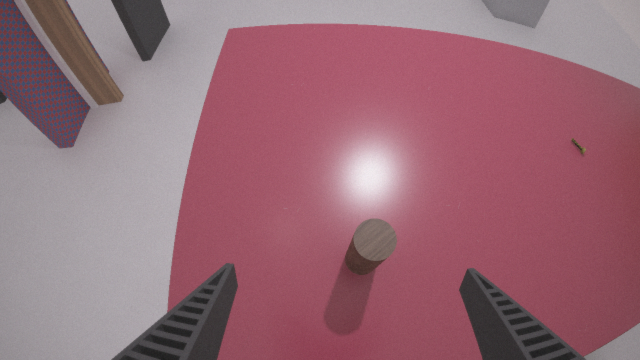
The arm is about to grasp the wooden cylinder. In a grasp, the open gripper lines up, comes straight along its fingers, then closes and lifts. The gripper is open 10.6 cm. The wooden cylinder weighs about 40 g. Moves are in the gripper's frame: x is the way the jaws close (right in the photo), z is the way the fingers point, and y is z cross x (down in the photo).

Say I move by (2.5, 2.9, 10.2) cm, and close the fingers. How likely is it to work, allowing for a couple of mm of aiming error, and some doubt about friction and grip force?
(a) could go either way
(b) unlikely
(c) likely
c

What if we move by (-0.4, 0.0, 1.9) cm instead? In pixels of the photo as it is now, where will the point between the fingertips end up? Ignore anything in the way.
(343, 255)

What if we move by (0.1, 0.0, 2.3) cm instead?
(354, 250)

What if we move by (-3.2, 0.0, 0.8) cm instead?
(283, 268)

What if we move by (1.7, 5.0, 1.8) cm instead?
(372, 321)
